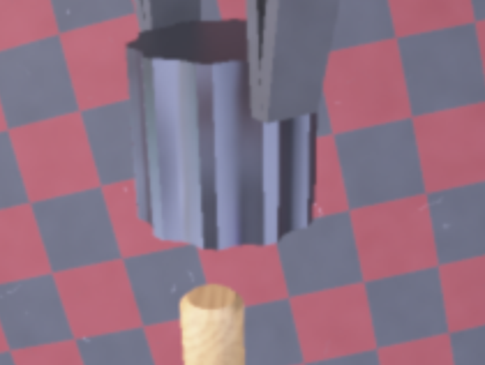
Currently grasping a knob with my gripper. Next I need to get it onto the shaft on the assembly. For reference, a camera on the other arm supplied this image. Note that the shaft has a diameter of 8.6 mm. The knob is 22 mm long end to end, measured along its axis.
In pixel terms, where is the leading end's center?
[226, 207]
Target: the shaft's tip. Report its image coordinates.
[211, 296]
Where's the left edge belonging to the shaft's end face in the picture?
[187, 297]
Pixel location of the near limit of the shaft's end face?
[211, 309]
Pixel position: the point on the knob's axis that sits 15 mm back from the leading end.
[224, 96]
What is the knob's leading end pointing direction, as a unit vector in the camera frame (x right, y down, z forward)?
[0.01, 0.90, 0.43]
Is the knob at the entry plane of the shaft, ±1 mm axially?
no
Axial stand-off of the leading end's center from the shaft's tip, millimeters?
13 mm
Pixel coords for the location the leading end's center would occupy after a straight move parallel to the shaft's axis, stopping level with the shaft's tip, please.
[229, 291]
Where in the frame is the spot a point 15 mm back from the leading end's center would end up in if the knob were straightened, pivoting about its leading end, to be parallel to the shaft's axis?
[224, 96]
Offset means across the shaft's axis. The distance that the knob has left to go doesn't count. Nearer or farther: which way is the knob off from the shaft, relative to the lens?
Farther
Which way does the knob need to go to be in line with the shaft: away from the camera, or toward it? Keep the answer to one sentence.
It needs to go toward the camera.
